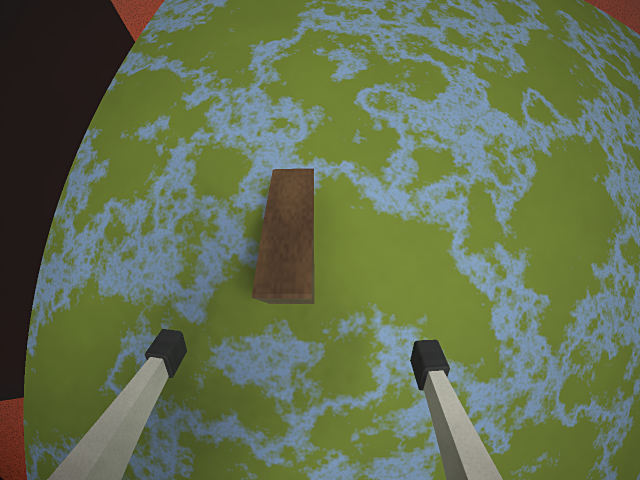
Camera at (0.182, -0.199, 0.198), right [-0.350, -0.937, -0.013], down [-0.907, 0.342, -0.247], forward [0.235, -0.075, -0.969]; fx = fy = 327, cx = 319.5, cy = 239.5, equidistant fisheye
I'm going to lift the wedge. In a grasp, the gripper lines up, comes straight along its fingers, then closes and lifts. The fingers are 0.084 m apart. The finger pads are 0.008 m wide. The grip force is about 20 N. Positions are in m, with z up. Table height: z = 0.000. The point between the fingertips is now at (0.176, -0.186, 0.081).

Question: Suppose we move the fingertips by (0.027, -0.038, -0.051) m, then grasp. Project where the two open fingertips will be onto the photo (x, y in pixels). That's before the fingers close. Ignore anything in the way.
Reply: (274, 265) and (430, 267)

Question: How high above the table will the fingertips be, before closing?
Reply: 0.029 m

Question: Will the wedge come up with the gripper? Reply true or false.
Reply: false

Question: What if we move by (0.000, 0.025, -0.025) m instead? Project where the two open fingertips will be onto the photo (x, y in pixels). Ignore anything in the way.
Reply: (162, 353) and (343, 367)

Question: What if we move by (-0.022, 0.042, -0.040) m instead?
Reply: (162, 398) and (324, 415)

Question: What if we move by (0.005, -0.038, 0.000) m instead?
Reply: (274, 297) and (492, 297)

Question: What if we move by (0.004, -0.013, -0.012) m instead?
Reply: (220, 322) and (428, 327)

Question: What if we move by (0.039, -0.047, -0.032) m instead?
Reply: (278, 229) and (448, 233)

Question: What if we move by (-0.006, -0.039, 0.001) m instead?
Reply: (284, 325) and (503, 322)

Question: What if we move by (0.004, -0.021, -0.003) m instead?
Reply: (233, 316) and (454, 319)

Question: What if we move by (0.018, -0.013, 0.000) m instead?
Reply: (202, 285) and (426, 291)
